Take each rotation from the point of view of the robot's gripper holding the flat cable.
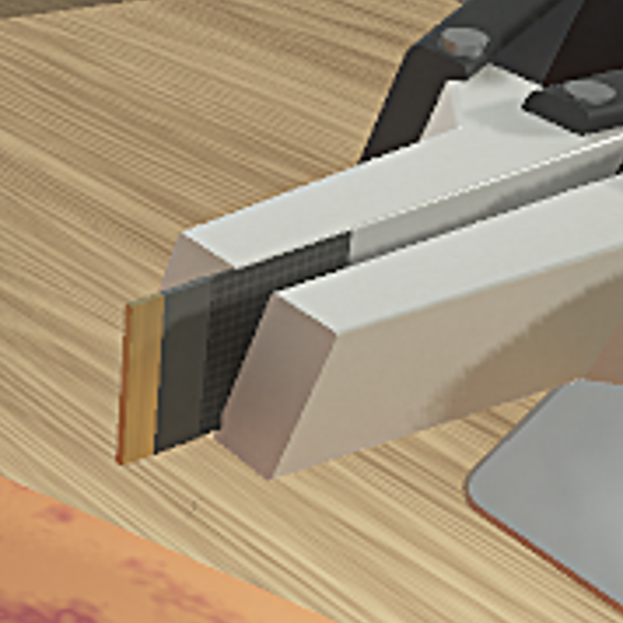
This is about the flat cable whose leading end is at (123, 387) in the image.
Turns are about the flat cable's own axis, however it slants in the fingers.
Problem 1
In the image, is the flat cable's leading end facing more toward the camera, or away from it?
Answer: toward

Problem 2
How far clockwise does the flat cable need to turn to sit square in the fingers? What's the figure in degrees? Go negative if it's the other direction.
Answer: -15
